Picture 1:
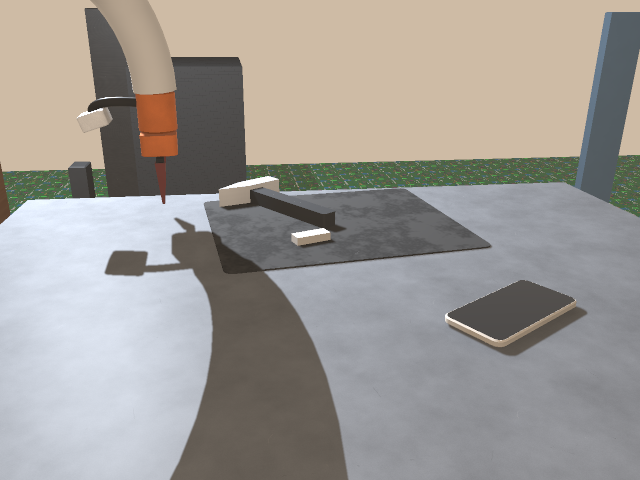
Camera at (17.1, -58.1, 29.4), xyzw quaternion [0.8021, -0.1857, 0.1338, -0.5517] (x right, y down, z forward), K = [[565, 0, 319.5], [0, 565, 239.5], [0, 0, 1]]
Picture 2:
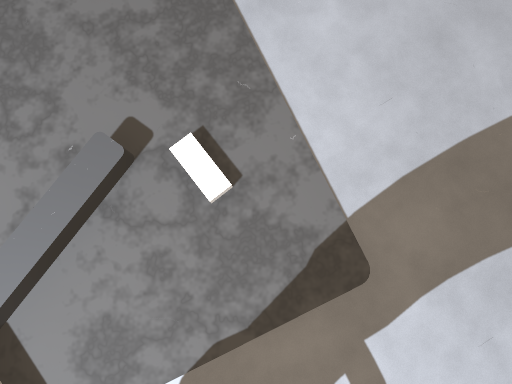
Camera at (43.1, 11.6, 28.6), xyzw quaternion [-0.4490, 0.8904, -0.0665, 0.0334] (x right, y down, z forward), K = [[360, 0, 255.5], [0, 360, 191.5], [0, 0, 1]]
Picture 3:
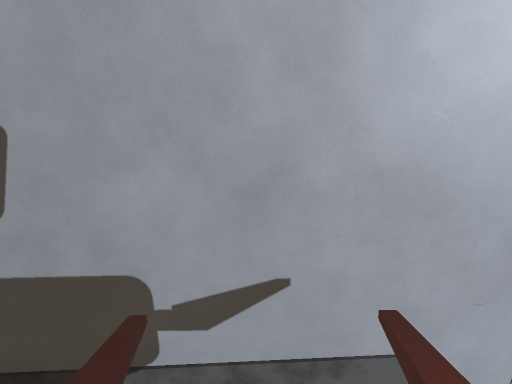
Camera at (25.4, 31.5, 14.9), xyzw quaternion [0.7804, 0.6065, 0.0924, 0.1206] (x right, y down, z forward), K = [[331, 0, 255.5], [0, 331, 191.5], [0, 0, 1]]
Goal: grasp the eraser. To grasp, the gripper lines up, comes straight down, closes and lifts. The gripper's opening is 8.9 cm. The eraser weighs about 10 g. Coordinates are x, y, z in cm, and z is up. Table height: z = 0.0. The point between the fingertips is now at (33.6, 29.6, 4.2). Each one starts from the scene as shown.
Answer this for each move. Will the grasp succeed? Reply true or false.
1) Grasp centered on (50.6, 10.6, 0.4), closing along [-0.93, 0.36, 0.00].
false
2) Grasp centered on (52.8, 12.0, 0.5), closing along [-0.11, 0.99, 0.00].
true
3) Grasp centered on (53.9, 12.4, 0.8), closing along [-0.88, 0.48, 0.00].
false
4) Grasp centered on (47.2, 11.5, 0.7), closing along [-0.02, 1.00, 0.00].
false
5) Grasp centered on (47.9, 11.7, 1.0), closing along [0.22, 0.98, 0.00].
false
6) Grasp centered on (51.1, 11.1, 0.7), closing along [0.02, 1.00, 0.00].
true
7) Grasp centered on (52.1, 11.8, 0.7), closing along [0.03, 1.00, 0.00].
true
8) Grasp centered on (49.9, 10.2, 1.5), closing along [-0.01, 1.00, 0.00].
false
